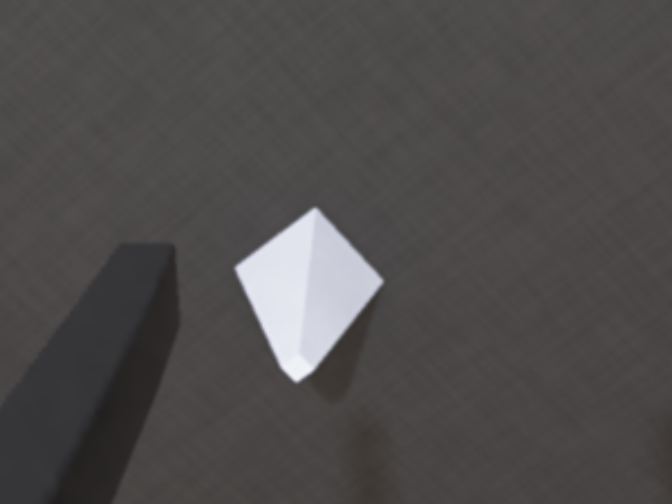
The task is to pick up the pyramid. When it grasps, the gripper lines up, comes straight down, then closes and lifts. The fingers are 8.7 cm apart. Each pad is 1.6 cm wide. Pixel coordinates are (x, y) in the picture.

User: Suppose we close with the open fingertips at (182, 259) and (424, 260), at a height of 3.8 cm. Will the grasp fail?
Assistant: Yes.
